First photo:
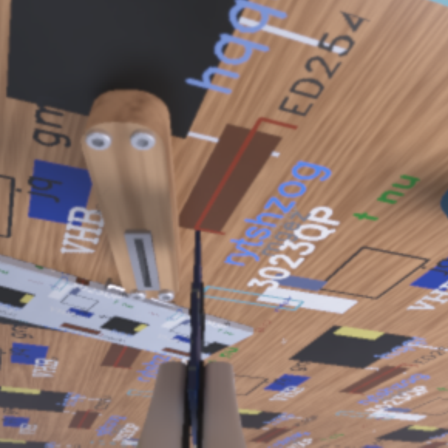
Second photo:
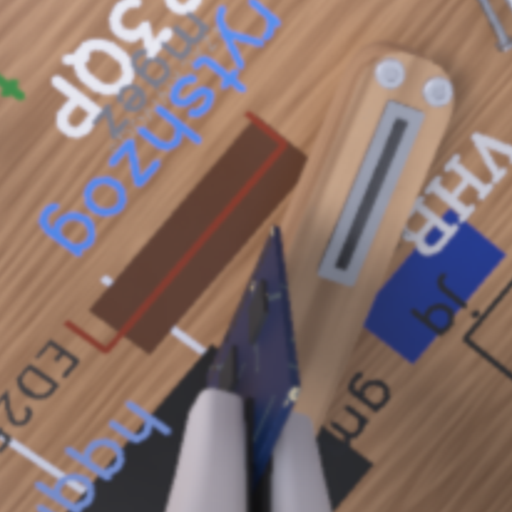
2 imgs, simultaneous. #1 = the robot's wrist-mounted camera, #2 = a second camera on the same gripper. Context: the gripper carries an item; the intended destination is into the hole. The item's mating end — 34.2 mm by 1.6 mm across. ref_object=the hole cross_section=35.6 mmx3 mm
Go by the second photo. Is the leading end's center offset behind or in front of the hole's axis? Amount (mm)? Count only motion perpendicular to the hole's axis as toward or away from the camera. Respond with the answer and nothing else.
Behind, 5.7 mm
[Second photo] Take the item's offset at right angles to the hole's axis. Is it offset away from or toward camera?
Away
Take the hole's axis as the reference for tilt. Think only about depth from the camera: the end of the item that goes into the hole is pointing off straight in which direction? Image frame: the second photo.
Toward the camera
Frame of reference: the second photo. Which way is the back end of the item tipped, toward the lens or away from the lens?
Away from the lens
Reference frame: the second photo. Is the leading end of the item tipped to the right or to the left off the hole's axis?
Right
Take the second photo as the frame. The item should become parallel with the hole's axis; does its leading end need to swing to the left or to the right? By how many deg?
Left, 4°
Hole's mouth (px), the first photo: (143,264)
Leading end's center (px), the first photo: (199,265)
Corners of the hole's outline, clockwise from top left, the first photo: (133,238), (142,238), (151,287), (144,287)
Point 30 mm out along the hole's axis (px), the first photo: (130,360)
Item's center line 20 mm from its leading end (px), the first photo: (197,336)
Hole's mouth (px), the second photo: (371,194)
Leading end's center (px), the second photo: (243,300)
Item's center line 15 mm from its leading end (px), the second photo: (245,360)
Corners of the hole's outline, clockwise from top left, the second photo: (396,116), (408,121), (346,271), (333,267)
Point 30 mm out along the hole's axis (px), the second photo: (414,273)
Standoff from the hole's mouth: 12.2 mm
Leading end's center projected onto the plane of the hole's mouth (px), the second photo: (240,265)
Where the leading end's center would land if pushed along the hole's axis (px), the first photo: (200,228)
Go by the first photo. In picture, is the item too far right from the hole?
Yes
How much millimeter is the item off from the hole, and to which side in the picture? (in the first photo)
18.3 mm to the right
